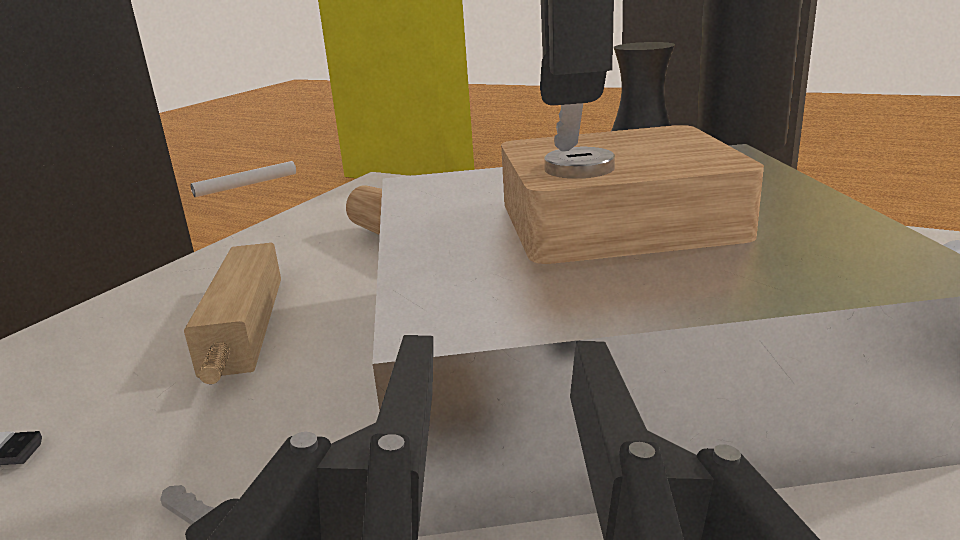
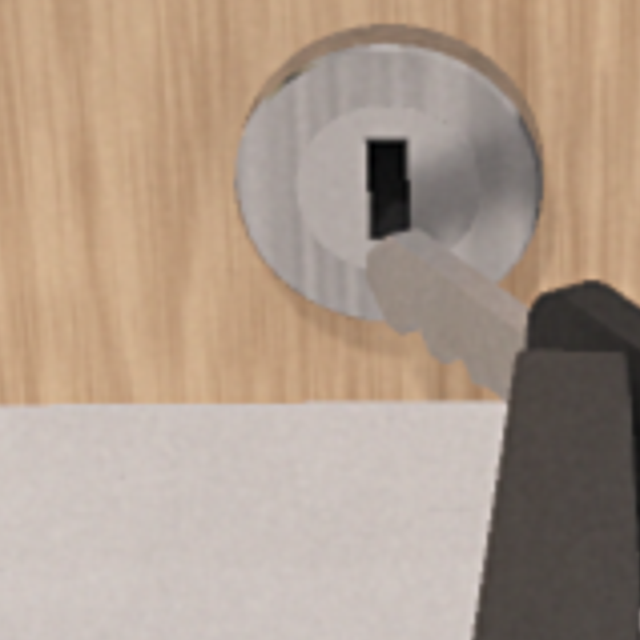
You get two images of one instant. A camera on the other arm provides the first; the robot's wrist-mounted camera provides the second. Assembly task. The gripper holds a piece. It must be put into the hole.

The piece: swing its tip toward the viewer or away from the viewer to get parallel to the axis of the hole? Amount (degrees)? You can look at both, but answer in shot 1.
toward, 34 deg
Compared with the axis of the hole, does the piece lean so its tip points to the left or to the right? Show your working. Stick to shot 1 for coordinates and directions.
Tip at (564, 148)
30 mm back along its center line: (572, 78)
If it were straight, that would be at (562, 52)
The difference has a component of 9.9 px to the right
At about 3.39 px/mm, that's 9.9 / 3.39 = 2.9 mm
Its tail end leans asin(2.9 / 30) = 6° that way, so its tip points to the left
Final answer: left
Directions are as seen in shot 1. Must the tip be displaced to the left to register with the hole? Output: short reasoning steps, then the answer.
Tip at (564, 148), hole at (579, 155)
Gap along the axis ≈ 2.6 mm
Pushed straight in, it lands at (564, 156)
Its miss has a component of 14.8 px to the left
Scale that way ≈ 3.1 px/mm
Offset = 14.8 / 3.1 = 4.8 mm
Final answer: no
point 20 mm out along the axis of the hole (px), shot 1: (578, 93)
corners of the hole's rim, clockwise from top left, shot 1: (565, 155), (590, 152), (593, 155), (568, 157)
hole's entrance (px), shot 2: (388, 189)
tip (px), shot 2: (381, 262)
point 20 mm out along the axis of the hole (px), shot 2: (370, 313)
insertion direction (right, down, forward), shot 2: [-0.01, -0.39, 0.92]
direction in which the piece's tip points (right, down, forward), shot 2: [-0.57, -0.34, 0.75]
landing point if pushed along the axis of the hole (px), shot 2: (383, 247)
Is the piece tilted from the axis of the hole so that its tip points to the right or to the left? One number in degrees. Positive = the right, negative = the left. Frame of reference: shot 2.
-34
